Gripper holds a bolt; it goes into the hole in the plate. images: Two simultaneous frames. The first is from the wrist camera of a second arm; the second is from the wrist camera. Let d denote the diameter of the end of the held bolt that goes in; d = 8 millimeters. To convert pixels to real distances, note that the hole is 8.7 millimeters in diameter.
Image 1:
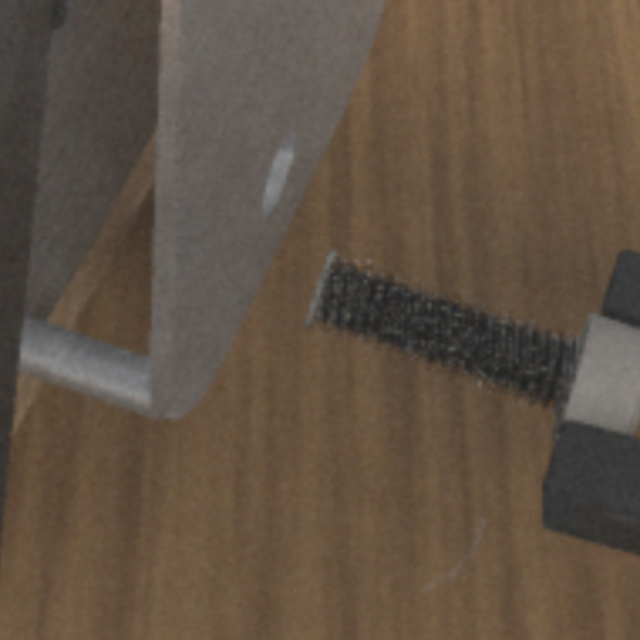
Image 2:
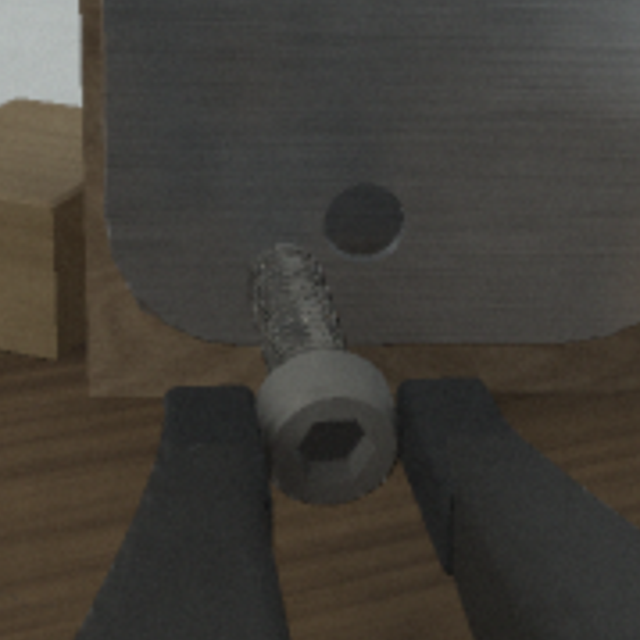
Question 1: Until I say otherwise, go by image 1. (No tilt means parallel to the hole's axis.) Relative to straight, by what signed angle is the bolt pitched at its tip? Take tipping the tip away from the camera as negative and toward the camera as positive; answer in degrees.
+6.8°
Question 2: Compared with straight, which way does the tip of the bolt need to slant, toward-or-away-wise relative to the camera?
Away from the camera
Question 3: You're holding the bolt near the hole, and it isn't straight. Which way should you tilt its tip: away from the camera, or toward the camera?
away
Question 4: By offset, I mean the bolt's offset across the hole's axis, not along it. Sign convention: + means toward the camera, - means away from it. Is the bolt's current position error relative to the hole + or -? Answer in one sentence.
The error is +.
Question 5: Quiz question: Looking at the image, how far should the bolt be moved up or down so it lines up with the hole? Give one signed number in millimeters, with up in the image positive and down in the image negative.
+9 mm
